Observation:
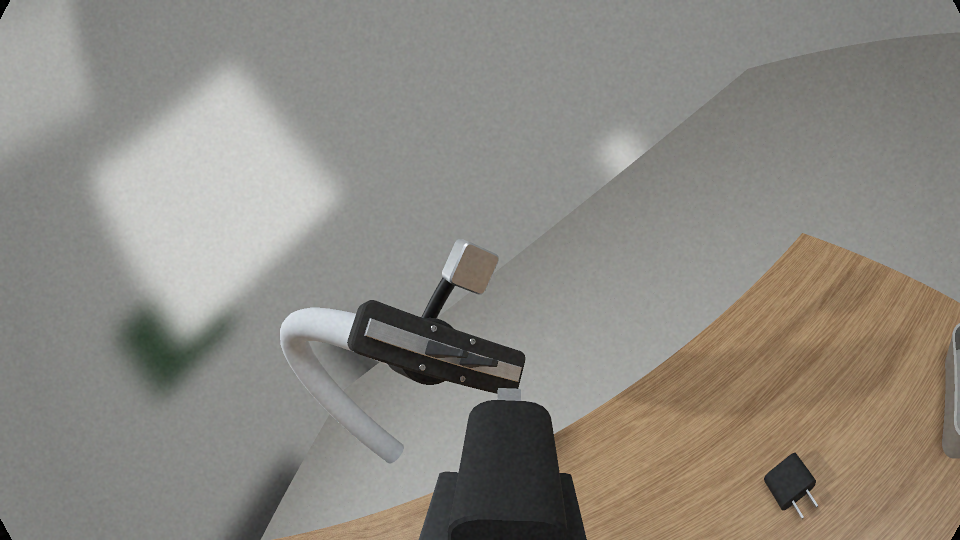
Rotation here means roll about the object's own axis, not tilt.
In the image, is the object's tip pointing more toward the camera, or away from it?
away

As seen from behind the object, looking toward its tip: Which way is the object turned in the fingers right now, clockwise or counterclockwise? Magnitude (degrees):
clockwise, 3°
